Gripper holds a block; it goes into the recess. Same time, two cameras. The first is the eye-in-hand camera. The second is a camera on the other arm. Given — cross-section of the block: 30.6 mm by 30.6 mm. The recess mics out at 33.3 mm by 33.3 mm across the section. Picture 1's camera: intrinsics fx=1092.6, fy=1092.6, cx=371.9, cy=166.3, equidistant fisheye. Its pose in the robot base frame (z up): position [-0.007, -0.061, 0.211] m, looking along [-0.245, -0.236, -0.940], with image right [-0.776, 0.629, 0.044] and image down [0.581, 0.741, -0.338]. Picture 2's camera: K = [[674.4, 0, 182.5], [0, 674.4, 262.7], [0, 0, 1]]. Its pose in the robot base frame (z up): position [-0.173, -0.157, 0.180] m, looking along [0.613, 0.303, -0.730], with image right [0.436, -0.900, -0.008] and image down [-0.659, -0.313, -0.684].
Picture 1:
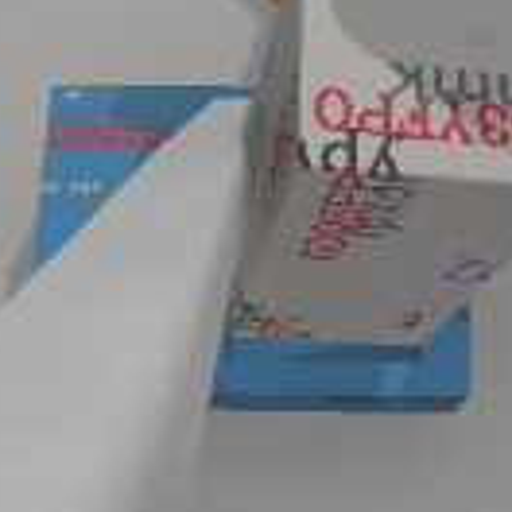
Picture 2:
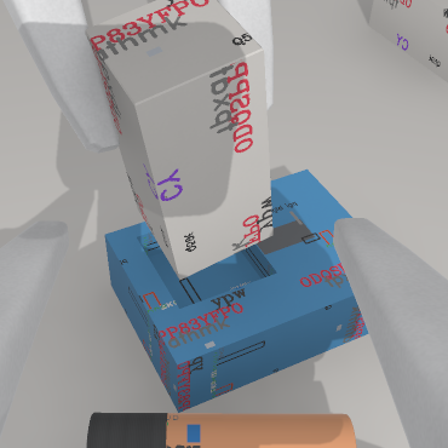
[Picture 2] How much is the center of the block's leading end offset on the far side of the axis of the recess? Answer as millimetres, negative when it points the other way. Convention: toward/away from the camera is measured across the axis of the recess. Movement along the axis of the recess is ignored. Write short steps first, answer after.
Picture 2: lower end at (203, 222), recess at (204, 254)
Picture 1: lower end at (326, 251), recess at (324, 267)
Let g be the gap along the axis, d the offset away from picture 2's camera, and s the offset to the right in picture 2
s ≈ -0.6 mm
In picture 2 it looks 9.6 mm out along the axis: 0.69 g + 0.72 d = 9.6
In picture 1 it looks 2.7 mm out along the axis: 0.25 g - 0.86 d + 0.45 s = 2.7
Solving: g = 13.4 mm, d = 0.5 mm
=> 0.5
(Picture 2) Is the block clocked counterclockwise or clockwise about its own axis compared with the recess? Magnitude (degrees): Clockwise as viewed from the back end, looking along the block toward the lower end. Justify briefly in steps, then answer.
Across its lower end, its midline runs from (158, 244) to (247, 201)
Matched to the recess, that would run from (158, 244) to (247, 201)
So it's rolled about 0°
=> 0°
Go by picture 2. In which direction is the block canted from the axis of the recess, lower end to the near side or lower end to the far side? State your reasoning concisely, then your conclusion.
If it were straight, the block would be seen about 47° from end-on
It's seen about 39° from end-on
Its back end leans 47 - 39 = 8° to the near side, so its lower end points to the far side
=> far side
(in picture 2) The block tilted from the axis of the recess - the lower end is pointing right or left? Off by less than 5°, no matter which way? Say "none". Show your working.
Lower end at (203, 222)
50 mm back along its center line: (180, 96)
If it were straight, that would be at (206, 76)
The difference has a component of 25.5 px left
At about 4.07 px/mm, that's 25.5 / 4.07 = 6.3 mm
Its back end leans asin(6.3 / 50) = 7° that way, so its lower end points right
=> right
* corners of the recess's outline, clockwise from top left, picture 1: (232, 176), (417, 179), (420, 362), (225, 359)
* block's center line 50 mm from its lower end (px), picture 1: (402, 116)
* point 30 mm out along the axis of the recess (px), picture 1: (324, 217)
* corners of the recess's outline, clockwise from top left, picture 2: (136, 237), (227, 207), (277, 272), (179, 309)
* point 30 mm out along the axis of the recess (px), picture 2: (206, 181)
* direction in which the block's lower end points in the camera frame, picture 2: [0.14, 0.57, 0.81]
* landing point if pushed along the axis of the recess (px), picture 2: (202, 253)
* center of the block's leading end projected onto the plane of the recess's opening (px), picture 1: (326, 271)
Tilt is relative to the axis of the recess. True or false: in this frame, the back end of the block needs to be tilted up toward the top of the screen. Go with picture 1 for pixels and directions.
False
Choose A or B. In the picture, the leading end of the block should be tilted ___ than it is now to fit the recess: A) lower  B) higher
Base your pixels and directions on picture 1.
B
